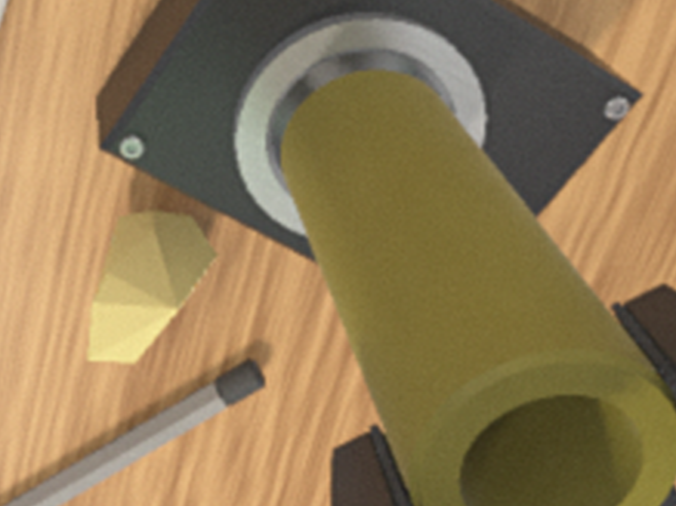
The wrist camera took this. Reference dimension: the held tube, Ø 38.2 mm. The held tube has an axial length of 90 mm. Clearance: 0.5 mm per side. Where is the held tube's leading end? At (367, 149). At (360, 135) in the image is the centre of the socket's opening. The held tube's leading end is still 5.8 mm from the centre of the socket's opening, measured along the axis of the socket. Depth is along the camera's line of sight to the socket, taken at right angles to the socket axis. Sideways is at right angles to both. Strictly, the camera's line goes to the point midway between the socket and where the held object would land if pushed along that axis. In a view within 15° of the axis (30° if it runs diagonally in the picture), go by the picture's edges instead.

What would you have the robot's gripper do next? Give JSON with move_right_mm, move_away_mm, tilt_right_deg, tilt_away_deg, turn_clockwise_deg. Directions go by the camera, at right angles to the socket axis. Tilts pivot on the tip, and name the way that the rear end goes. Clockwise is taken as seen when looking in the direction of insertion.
{"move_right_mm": 0.3, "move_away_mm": -0.3, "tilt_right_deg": 0, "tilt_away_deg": 0, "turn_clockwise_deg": 0}

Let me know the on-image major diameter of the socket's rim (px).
178

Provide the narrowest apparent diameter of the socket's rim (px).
152

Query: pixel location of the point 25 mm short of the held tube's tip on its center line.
(403, 211)

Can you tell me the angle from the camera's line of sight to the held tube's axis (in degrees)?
33

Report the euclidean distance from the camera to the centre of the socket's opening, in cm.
23.8 cm

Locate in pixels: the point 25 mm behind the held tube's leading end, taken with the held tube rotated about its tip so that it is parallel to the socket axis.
(402, 210)

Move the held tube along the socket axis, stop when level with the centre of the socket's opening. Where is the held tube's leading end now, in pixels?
(360, 137)
